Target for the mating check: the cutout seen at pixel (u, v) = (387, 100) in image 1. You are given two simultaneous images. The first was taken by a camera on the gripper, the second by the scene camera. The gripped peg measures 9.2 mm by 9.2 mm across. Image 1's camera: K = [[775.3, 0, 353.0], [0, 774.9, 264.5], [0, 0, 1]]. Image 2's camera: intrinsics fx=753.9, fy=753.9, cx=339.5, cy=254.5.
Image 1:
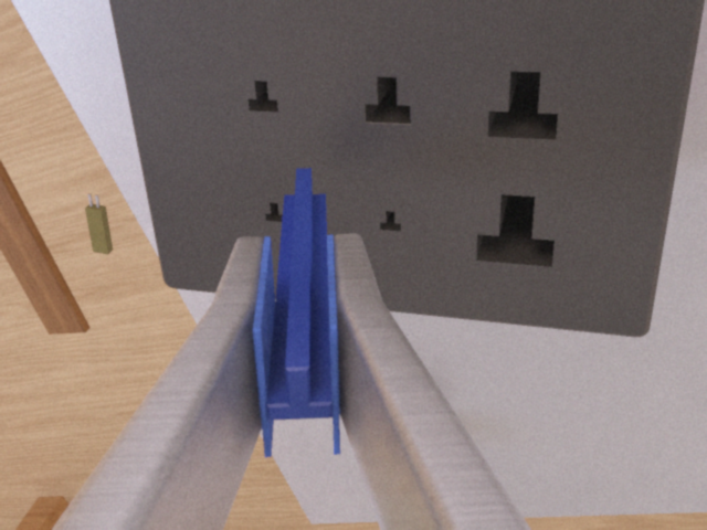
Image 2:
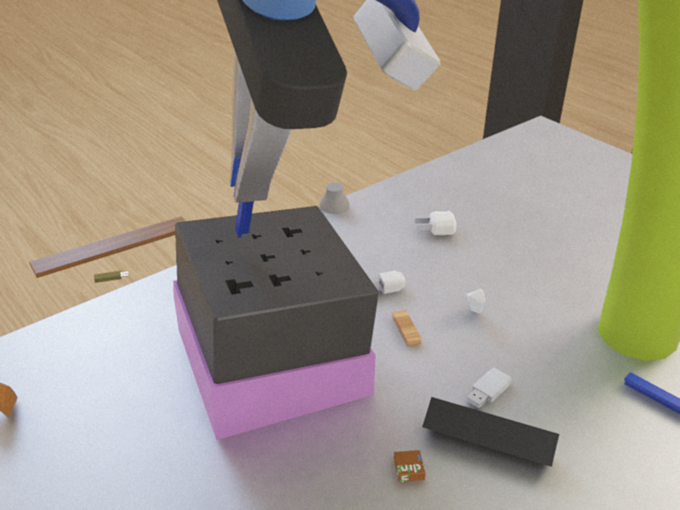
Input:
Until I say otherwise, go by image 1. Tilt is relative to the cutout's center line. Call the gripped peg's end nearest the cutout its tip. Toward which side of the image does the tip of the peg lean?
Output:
Left
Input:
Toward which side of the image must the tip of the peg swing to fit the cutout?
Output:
Right
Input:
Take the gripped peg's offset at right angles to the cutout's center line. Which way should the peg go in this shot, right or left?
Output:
It should go right.
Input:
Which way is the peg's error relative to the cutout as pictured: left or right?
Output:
Left
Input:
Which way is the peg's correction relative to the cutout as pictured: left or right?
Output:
Right
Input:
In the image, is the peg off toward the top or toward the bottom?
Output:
Bottom
